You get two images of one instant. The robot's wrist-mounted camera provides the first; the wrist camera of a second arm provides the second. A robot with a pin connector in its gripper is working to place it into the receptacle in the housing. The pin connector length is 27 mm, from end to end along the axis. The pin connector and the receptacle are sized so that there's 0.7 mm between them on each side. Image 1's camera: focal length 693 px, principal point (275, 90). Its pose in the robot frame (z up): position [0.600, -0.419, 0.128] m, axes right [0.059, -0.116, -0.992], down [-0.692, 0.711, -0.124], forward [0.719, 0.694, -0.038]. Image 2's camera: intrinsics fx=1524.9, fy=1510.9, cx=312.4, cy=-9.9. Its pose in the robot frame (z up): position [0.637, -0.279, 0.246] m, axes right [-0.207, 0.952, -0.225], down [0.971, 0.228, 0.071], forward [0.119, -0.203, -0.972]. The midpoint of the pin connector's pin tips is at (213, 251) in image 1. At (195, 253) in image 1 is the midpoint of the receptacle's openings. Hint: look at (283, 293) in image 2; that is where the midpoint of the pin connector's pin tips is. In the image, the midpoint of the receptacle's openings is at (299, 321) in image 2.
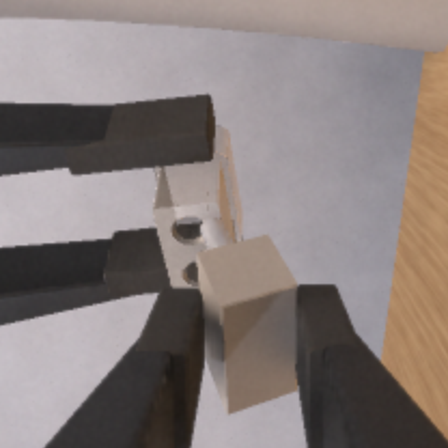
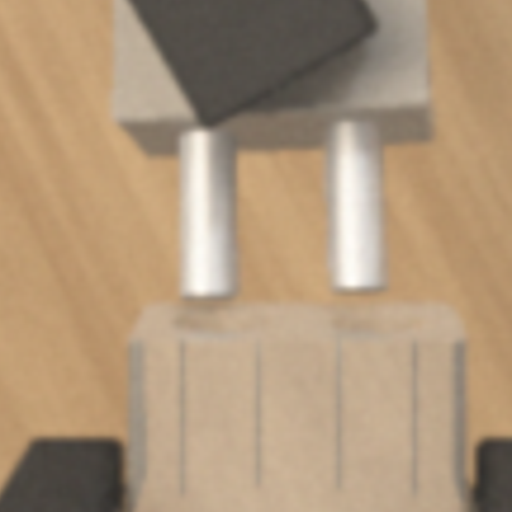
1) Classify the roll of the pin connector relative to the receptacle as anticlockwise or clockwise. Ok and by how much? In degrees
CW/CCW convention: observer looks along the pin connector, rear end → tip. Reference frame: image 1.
Clockwise, 6 deg
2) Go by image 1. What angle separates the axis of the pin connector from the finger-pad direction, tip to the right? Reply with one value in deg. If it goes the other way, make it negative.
-20
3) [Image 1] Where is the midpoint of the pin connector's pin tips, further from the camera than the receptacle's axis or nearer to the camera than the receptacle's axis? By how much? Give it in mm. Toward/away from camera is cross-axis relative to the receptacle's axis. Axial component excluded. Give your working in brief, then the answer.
Image 1: tip at (213, 251), receptacle at (195, 253)
Image 2: tip at (283, 293), receptacle at (299, 321)
Let g be the gap along the axis, d the offset away from image 1's camera, and s the offset to the right in image 1
s ≈ 3.5 mm
In image 1 it looks -0.5 mm out along the axis: 0.7 g + 0.71 d - 0.01 s = -0.5
In image 2 it looks 2.2 mm out along the axis: 0.98 g - 0.05 d + 0.21 s = 2.2
Solving: g = 1.4 mm, d = -2.0 mm
=> Nearer, 2.0 mm
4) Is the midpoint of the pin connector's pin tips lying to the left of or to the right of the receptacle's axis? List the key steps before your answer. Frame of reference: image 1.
Tip at (213, 251), receptacle at (195, 253)
Gap along the axis ≈ 1.4 mm
Pushed straight in, it lands at (213, 246)
Its miss has a component of 17.7 px to the right
Scale that way ≈ 5.03 px/mm
Offset = 17.7 / 5.03 = 3.5 mm
=> Right
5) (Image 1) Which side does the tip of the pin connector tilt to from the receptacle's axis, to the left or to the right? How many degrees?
Left, 19 deg
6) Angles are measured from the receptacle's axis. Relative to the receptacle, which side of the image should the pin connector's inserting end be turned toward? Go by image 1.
Right
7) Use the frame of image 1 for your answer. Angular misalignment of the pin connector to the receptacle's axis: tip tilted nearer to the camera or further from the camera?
Further
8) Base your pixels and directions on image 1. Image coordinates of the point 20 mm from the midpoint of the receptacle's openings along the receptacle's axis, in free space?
(188, 335)
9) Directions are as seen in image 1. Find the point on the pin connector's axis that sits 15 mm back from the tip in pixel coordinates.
(238, 303)
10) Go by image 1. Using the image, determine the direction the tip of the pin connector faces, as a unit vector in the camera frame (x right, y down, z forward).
[-0.37, -0.43, 0.83]
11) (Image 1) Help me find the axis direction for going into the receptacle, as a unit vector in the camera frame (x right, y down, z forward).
[-0.04, -0.52, 0.85]
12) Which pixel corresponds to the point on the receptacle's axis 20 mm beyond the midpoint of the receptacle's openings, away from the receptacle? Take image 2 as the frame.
(299, 63)
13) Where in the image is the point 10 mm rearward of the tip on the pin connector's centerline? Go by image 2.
(280, 171)
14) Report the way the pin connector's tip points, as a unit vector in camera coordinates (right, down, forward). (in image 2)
[0.03, 0.94, -0.34]
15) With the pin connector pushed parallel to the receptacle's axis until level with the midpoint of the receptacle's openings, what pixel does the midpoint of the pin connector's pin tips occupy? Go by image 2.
(283, 310)
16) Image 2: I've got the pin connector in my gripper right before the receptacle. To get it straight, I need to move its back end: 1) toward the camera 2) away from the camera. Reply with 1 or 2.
1
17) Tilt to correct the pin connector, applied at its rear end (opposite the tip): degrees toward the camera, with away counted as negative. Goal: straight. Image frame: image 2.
20°
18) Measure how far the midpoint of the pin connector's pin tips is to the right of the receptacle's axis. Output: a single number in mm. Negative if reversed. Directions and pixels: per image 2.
-1.2
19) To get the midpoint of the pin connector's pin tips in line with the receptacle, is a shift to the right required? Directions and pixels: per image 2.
Yes
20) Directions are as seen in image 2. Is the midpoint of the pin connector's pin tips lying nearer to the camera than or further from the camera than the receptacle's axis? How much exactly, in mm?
Further, 3.9 mm
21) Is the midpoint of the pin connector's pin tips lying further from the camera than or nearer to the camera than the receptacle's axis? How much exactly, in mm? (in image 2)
Further, 3.9 mm
